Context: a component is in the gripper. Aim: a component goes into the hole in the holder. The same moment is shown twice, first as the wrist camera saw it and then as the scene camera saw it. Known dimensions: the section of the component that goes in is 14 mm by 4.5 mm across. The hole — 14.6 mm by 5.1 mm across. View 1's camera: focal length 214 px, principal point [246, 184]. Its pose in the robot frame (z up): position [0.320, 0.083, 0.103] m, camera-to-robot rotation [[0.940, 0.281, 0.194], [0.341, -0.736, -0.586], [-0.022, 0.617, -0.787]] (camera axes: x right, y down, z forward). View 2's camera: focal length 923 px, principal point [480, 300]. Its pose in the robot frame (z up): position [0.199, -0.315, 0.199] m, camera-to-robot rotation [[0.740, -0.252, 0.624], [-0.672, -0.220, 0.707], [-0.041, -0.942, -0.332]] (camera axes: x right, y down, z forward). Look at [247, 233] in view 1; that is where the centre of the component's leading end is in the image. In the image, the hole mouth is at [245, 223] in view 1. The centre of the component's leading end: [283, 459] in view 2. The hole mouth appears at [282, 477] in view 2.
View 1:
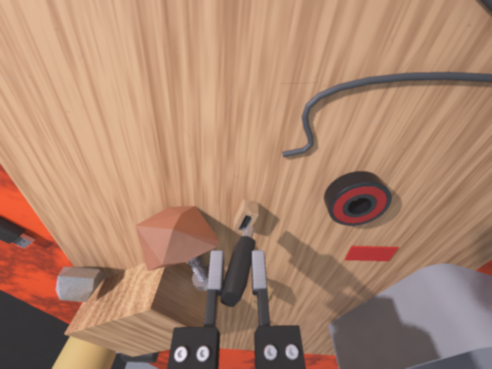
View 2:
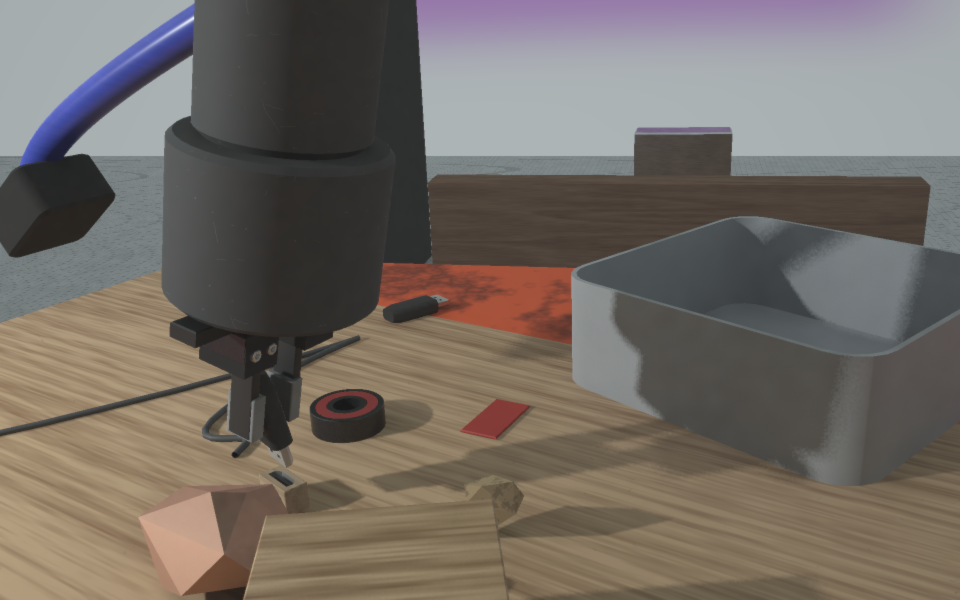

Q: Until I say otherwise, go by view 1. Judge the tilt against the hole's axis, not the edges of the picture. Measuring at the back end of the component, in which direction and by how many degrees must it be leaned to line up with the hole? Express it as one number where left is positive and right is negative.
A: -10°

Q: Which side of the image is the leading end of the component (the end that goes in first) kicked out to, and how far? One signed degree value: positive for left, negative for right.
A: -10°

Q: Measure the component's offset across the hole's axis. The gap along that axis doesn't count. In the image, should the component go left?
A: Yes

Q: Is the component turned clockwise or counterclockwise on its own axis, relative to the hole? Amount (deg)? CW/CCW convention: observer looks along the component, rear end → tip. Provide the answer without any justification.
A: 3° clockwise

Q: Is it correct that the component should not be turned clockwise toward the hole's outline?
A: Yes

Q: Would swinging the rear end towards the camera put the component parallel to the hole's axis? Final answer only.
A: no

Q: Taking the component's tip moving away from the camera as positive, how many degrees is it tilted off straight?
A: 4°
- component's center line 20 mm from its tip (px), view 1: [240, 260]
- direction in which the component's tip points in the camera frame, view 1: [0.20, -0.54, 0.82]
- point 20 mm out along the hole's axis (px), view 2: [277, 433]
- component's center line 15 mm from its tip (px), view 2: [272, 428]
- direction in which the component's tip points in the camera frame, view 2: [0.19, 0.88, 0.44]
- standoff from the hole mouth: 7.8 mm
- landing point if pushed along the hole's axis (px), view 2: [285, 476]
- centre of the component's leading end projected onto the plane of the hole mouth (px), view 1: [248, 223]
